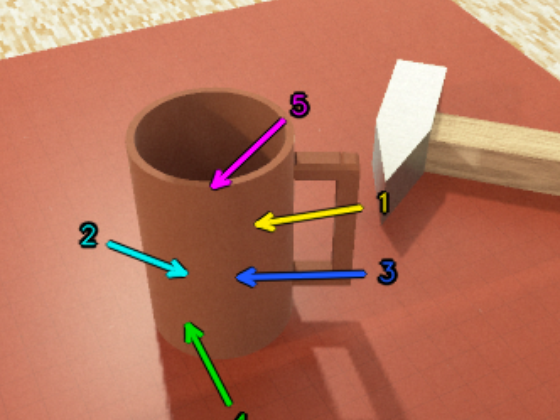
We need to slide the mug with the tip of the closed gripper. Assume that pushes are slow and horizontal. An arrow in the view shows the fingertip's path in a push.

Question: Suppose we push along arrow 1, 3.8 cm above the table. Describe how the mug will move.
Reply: It slides, and turns counterclockwise by about 10° (seen from above).
